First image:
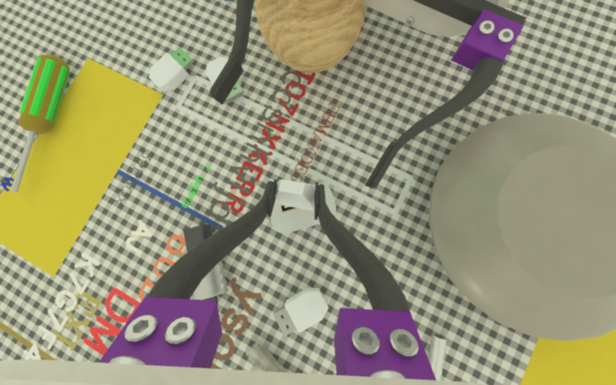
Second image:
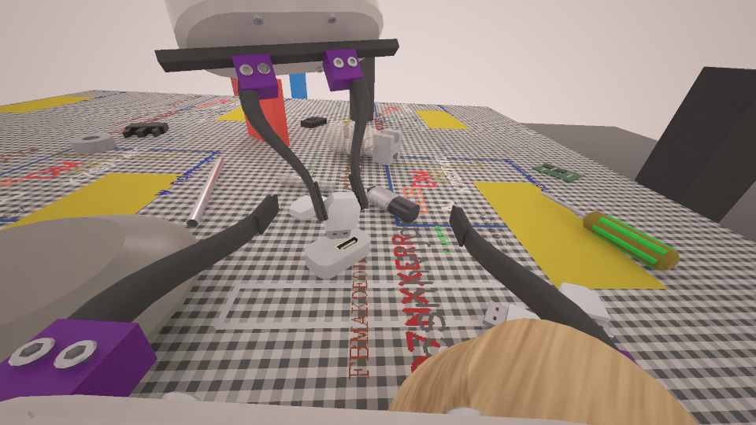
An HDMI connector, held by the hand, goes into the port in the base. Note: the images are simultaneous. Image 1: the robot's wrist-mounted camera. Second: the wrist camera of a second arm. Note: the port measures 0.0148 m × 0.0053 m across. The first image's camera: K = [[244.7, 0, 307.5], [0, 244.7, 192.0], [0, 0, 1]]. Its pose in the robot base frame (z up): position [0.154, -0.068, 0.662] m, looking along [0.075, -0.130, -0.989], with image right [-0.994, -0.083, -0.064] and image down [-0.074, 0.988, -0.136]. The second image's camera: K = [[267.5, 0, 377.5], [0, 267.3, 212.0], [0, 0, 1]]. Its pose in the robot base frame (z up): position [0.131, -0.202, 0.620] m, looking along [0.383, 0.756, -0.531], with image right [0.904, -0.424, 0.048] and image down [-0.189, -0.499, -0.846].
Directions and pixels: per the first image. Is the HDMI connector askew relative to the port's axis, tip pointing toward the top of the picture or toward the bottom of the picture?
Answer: Down

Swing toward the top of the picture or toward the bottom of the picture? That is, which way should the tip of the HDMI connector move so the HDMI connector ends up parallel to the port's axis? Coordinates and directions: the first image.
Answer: Up

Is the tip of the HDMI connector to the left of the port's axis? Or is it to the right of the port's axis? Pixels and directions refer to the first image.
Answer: Right

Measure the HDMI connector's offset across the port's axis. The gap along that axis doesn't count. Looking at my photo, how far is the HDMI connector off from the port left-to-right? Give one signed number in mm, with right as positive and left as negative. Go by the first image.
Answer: +5.9 mm

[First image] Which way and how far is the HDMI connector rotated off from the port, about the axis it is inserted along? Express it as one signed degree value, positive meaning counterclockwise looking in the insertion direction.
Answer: -27.5°

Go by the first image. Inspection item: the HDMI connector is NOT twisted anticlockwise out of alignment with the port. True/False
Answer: True
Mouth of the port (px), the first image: [292, 204]
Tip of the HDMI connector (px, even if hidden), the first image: [301, 204]
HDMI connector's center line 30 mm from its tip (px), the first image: [291, 187]
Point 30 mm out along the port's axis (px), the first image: [285, 198]
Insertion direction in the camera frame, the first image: [0.06, 0.14, 0.99]
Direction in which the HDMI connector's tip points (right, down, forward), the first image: [0.13, 0.31, 0.94]
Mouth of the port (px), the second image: [348, 243]
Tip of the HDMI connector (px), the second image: [338, 236]
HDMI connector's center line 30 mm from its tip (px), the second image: [344, 195]
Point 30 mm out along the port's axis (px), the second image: [347, 201]
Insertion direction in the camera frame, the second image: [-0.05, 0.85, 0.53]
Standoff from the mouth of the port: 7.2 mm
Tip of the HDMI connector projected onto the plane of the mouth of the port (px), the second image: [338, 245]
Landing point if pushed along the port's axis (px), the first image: [302, 205]

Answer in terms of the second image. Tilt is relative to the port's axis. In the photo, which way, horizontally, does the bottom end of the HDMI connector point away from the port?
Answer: Left

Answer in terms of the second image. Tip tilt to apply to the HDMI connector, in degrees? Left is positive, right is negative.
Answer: -7.4°
